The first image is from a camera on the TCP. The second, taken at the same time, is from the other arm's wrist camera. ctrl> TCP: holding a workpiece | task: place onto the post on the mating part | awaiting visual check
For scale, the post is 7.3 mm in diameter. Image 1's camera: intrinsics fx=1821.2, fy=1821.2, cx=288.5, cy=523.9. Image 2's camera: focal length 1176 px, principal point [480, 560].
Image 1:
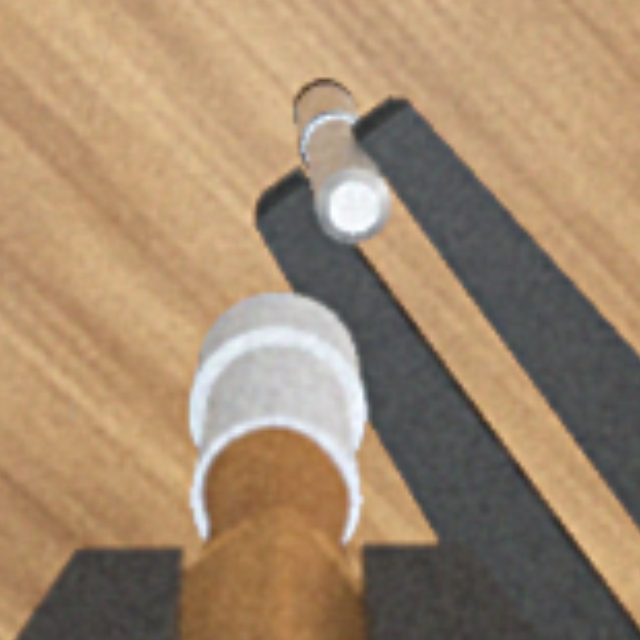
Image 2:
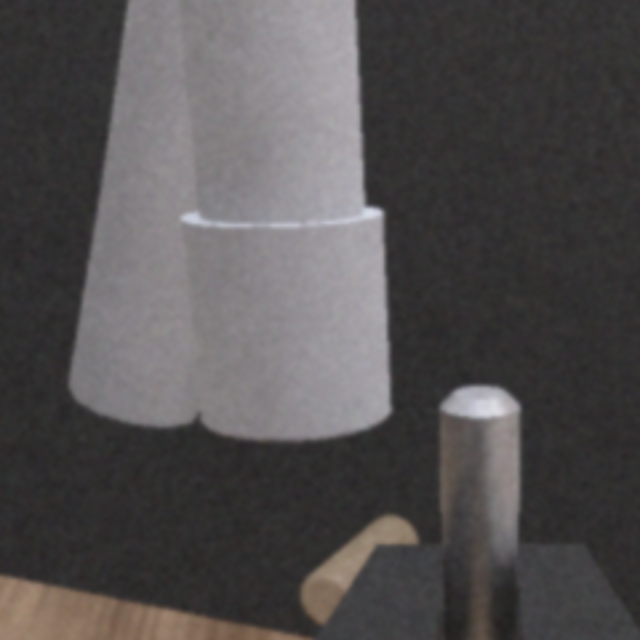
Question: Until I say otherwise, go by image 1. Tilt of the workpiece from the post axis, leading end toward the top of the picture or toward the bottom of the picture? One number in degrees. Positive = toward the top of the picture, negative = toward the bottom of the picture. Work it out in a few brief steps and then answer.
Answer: Leading end at [277, 371]
50 mm back along its center line: [276, 531]
If it were straight, that would be at [281, 526]
The difference has a component of 4.4 px toward the bottom of the picture
At about 12.87 px/mm, that's 4.4 / 12.87 = 0.3 mm
Its tail end leans asin(0.3 / 50) = 0° that way
So: 0

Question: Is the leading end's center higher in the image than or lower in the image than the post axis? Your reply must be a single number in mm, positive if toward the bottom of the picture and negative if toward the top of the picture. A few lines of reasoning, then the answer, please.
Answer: Leading end at [277, 371], post at [354, 207]
Gap along the axis ≈ 0.2 mm
Pushed straight on, it lands at [277, 370]
Its miss has a component of 162.5 px toward the bottom of the picture
Scale that way ≈ 10.04 px/mm
Offset = 162.5 / 10.04 = 16.2 mm
So: 16.2
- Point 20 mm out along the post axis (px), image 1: [364, 241]
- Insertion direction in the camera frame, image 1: [-0.01, -0.31, 0.95]
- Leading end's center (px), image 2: [297, 415]
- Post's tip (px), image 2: [480, 393]
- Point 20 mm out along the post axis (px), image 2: [480, 165]
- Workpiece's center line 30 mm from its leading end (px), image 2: [269, 32]
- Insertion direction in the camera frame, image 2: [0.00, 0.92, 0.38]
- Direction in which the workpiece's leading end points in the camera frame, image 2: [0.01, 0.92, 0.38]
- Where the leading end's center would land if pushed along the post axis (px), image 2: [297, 417]
